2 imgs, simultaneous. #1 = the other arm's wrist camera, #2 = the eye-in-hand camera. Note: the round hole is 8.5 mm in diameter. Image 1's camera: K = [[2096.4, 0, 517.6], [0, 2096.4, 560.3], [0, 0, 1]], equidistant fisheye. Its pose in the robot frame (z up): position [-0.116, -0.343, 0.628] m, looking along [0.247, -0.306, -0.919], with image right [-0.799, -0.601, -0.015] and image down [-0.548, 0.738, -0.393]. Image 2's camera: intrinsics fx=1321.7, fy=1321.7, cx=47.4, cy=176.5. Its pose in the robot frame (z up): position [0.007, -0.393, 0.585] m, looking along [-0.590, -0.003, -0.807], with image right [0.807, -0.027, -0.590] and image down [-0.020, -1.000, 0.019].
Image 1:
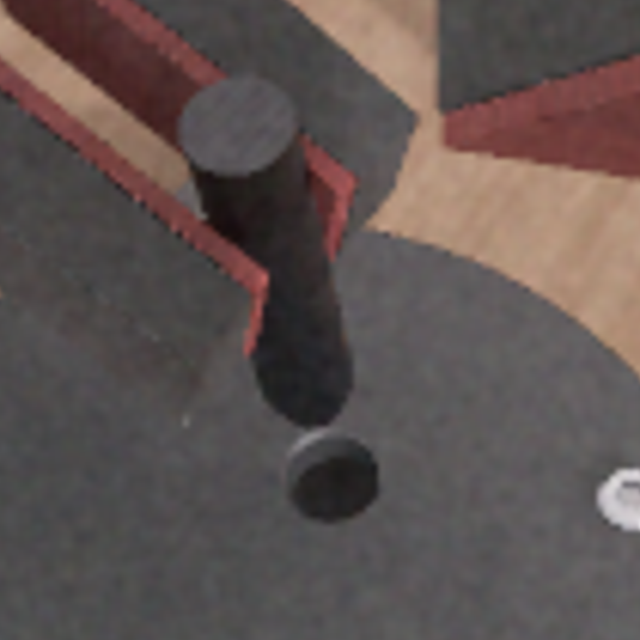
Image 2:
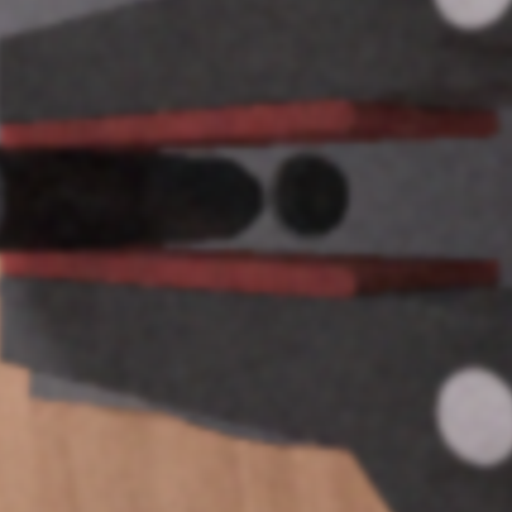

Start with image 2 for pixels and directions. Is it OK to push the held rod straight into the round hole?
Yes. It's lined up and straight, so push it straight in.
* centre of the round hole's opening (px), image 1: [331, 475]
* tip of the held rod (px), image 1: [314, 402]
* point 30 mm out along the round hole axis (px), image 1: [295, 308]
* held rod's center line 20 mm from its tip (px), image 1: [281, 286]
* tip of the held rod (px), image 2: [242, 198]
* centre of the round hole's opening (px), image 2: [309, 196]
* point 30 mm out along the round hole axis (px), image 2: [159, 207]
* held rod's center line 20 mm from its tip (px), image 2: [129, 199]
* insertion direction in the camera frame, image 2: [0.59, -0.02, 0.81]
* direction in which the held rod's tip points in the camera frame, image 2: [0.59, 0.01, 0.81]
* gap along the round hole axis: 14.7 mm
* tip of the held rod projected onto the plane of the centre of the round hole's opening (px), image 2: [309, 194]
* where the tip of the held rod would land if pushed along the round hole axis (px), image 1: [330, 477]
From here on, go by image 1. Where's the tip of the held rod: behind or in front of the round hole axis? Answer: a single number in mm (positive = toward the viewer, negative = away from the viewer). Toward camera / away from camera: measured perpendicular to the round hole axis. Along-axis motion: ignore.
+0.2
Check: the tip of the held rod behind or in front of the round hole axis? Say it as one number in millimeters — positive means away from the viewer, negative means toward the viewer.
-0.2
